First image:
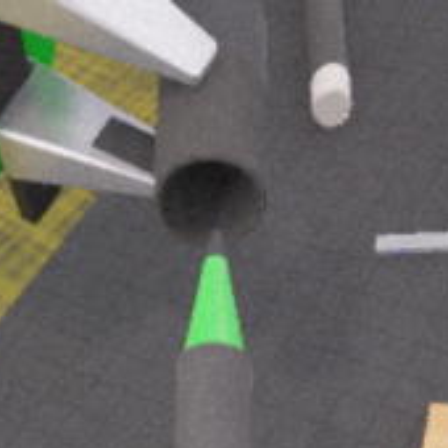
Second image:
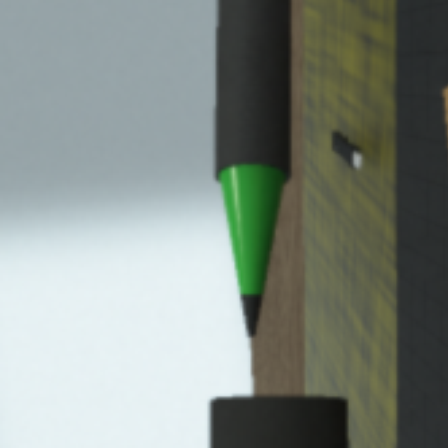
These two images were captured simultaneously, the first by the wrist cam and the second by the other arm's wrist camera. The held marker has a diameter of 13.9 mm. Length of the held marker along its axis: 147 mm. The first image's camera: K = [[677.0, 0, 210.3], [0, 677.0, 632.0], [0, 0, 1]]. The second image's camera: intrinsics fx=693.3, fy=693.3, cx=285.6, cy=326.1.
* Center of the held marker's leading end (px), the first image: x=216, y=231
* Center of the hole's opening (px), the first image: x=210, y=205
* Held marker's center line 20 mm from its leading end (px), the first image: x=214, y=321
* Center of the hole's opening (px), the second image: x=279, y=398
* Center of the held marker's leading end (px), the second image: x=251, y=336
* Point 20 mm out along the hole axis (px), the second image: x=279, y=283
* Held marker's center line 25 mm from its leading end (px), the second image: x=252, y=199
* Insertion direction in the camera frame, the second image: [0.00, 0.99, -0.15]
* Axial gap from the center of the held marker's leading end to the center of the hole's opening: 10.9 mm
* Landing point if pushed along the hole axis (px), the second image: x=250, y=399
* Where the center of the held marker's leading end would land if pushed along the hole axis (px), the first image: x=216, y=185
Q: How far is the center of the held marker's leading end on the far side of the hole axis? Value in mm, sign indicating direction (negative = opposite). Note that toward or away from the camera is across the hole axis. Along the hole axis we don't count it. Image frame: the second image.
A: 1.5
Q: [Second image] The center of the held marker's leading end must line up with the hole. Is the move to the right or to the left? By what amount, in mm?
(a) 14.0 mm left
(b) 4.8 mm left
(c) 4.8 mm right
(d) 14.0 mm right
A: c
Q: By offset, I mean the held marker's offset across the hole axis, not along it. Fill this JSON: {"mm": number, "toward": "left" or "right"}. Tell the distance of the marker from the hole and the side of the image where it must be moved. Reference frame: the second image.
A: {"mm": 4.8, "toward": "right"}
